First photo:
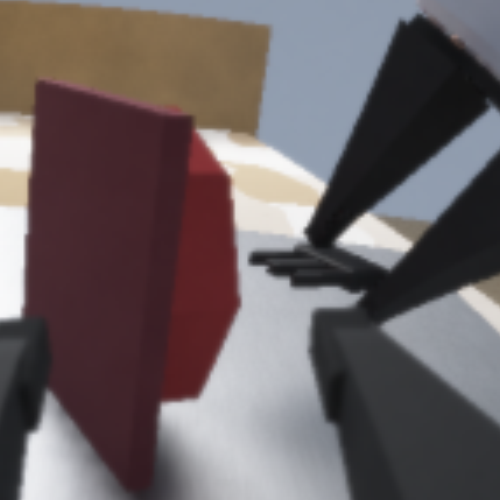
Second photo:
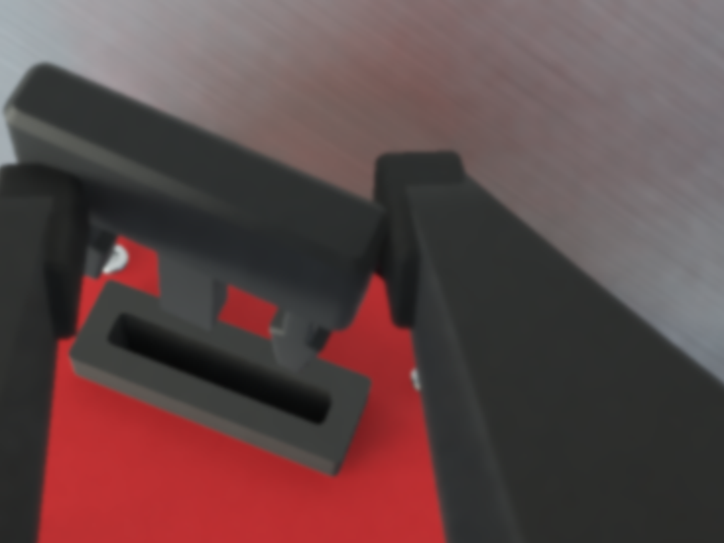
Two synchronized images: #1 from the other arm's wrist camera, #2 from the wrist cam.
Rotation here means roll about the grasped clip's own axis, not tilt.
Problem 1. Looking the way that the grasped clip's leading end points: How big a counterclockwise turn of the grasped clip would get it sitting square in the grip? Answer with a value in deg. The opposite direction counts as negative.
+27
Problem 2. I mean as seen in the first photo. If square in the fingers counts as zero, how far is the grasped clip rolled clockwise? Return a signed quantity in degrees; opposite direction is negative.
-27
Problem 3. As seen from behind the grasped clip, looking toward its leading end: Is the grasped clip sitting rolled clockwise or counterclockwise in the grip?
clockwise
